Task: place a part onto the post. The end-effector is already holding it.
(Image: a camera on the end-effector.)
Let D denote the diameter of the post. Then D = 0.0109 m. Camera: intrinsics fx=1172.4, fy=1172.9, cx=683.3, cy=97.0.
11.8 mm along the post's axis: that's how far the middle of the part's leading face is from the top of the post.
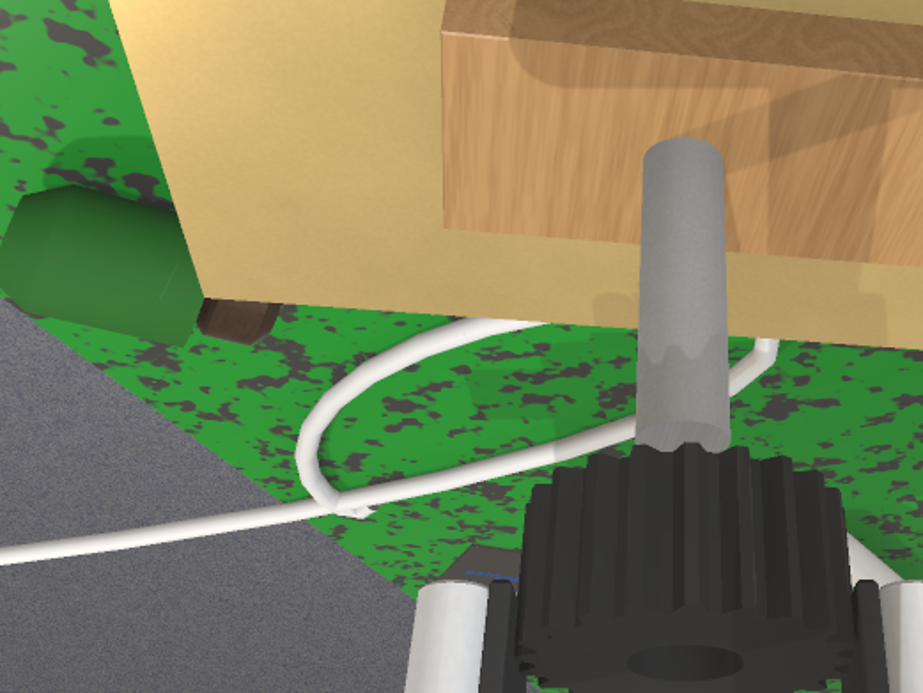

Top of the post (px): x=682, y=441
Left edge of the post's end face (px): x=635, y=441
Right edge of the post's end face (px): x=730, y=441
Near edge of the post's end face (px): x=682, y=420
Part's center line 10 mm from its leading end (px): x=685, y=615
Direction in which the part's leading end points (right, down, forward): [0.00, -0.75, 0.66]
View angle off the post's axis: 66 deg
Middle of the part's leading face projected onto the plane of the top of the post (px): x=684, y=403
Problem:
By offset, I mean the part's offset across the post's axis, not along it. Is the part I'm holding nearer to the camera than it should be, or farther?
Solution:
It's nearer than it should be.
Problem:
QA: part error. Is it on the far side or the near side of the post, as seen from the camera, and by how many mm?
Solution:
Near side, 9.7 mm
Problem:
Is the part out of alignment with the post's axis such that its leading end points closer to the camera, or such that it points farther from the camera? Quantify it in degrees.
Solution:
2 deg farther
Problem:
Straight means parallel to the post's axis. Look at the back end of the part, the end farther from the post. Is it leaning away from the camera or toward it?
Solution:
Toward it
